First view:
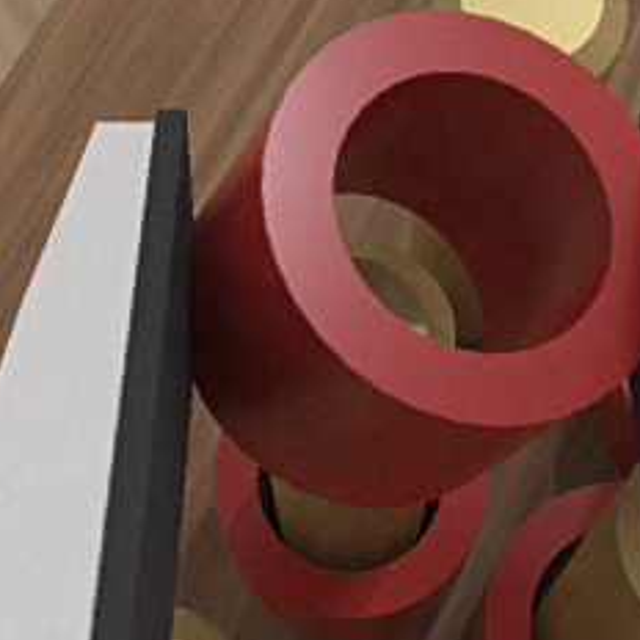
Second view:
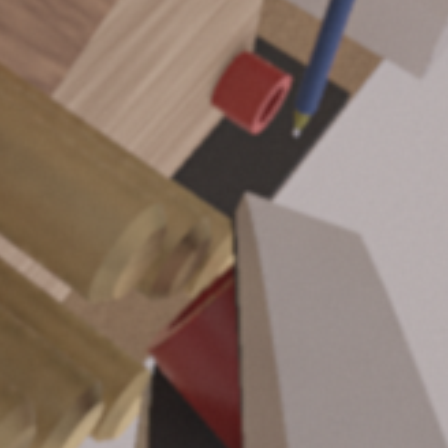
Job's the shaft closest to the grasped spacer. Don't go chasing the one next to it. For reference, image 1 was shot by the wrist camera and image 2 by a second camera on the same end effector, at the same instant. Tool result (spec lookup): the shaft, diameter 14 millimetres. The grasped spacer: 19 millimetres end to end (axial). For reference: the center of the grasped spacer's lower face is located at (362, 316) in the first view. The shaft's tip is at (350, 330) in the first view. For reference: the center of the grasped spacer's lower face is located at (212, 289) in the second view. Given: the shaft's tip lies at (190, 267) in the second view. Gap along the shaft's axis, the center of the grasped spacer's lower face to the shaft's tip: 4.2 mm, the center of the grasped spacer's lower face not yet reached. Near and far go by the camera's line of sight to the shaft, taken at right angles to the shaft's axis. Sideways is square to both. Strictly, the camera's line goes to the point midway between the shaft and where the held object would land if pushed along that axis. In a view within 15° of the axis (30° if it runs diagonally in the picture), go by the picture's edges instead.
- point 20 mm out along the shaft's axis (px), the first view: (350, 236)
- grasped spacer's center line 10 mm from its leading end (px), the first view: (418, 262)
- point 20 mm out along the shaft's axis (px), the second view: (311, 352)
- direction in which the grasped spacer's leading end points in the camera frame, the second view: [-0.66, -0.74, 0.09]
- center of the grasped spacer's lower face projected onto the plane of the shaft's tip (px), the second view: (188, 271)
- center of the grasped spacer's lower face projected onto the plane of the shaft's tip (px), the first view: (361, 333)
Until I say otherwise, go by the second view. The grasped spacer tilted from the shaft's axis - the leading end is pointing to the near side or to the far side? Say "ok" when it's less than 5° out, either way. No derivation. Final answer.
near side
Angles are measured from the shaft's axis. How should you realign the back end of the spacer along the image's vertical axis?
Tilt it up
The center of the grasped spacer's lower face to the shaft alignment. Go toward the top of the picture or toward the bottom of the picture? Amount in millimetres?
up, 0.7 mm
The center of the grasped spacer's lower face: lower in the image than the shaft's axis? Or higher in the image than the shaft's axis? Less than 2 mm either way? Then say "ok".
ok
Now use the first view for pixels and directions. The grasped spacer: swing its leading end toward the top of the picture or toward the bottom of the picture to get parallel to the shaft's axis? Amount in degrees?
up, 4°
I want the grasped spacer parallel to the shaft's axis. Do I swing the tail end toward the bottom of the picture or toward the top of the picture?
down
